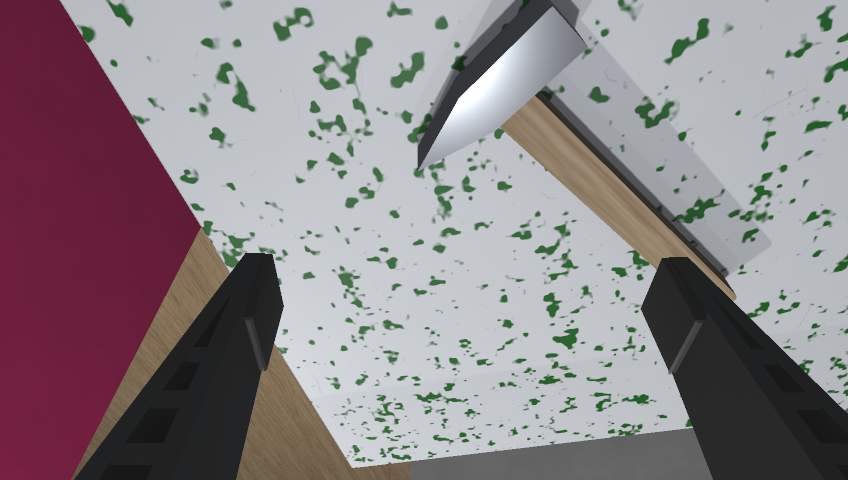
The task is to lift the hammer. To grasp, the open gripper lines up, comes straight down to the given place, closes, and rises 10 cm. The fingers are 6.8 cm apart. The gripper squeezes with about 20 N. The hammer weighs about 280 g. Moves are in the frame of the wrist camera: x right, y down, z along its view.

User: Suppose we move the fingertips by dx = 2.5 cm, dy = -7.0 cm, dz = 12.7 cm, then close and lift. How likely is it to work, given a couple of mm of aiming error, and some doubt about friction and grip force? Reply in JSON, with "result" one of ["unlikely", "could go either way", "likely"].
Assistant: {"result": "likely"}

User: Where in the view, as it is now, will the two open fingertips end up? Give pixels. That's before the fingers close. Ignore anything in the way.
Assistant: (419, 93) and (578, 96)
